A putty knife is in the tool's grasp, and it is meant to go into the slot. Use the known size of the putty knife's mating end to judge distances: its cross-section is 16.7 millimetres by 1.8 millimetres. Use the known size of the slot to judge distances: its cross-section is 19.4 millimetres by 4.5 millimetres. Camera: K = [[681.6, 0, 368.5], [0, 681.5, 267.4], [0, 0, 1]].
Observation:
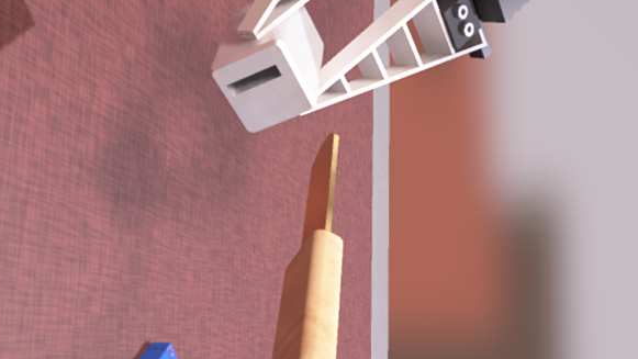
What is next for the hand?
Twist the putty knife 34 deg clockwise, as seen from its back end. Shift the putty knife 28.6 mm left and 17.1 mm closer to the camera. Then slide it straight in.
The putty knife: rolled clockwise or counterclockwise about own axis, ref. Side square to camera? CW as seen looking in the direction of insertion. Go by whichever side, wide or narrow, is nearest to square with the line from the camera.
clockwise
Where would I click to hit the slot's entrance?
[254, 80]
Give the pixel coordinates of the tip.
[326, 140]
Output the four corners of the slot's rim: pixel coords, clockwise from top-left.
[226, 85], [275, 64], [282, 75], [233, 96]
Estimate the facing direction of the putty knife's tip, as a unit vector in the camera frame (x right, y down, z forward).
[0.01, -0.68, 0.74]
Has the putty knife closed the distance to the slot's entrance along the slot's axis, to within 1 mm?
yes
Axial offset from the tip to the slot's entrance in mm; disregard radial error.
0.2 mm
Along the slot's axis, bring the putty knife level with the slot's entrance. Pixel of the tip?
[326, 140]
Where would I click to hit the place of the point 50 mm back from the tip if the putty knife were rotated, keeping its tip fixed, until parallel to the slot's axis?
[317, 226]
